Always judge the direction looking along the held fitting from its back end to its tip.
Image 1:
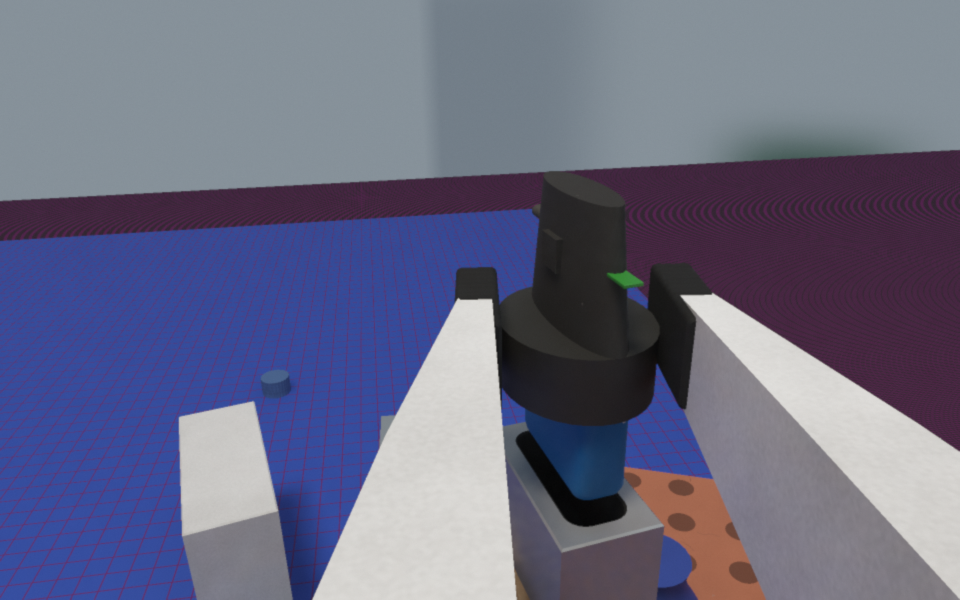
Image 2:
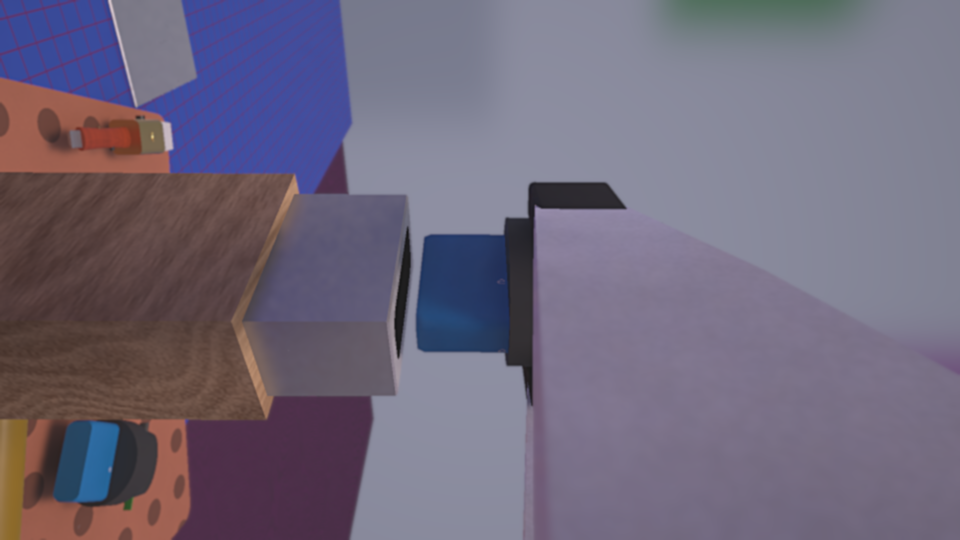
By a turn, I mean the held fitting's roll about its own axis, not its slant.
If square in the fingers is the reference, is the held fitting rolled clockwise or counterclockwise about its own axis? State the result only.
counterclockwise
